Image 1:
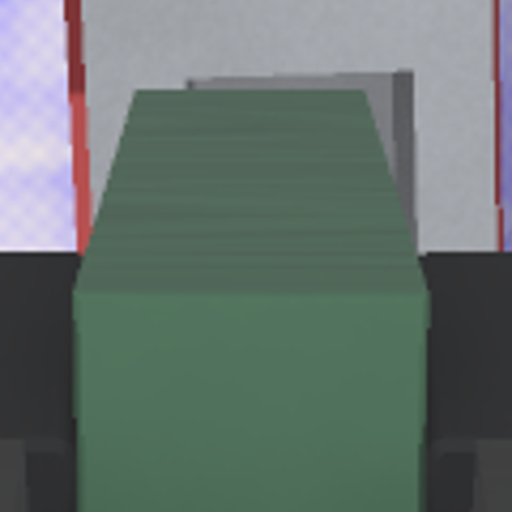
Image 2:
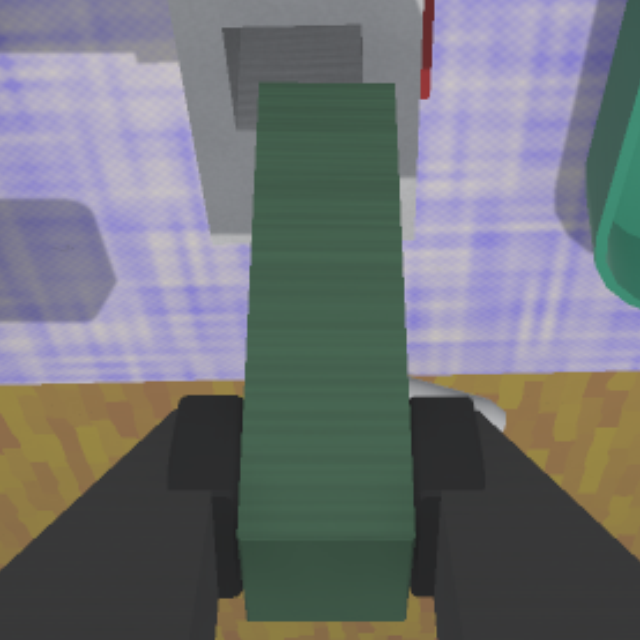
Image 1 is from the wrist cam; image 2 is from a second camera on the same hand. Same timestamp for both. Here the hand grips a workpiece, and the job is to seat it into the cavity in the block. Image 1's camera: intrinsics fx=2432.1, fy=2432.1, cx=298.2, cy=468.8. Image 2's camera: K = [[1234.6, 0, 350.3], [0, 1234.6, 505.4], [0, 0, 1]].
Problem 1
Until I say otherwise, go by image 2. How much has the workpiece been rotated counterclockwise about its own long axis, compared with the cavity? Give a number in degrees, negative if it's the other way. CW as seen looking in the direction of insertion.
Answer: -2

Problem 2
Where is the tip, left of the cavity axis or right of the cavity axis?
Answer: right

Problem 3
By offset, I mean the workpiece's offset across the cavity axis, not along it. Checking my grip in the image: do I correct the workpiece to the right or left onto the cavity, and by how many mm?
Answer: Left, 4 mm

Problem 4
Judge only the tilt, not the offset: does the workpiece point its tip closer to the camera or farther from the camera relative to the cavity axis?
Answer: farther
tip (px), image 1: x=250, y=202
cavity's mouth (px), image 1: x=302, y=189
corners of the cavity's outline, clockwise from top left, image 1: x=184, y=78, x=413, y=70, x=418, y=298, x=194, y=306
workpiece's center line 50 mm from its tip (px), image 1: x=250, y=372
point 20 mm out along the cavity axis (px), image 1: x=308, y=213
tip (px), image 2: x=327, y=135
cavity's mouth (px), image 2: x=295, y=80
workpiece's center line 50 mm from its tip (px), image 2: x=326, y=444
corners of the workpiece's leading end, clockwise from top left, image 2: x=259, y=80, x=394, y=81, x=389, y=185, x=264, y=184
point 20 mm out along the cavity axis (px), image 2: x=294, y=194
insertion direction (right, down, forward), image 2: [-0.01, -0.89, 0.46]
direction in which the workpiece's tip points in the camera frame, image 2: [-0.01, -0.84, 0.55]
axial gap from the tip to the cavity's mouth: 10 mm
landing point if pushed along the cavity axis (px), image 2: x=327, y=79
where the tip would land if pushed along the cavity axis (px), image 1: x=250, y=190

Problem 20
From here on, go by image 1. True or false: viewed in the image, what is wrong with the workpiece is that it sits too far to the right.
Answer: False

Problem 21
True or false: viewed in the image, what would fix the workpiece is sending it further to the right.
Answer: True

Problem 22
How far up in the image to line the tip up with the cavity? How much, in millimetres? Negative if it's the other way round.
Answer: 0
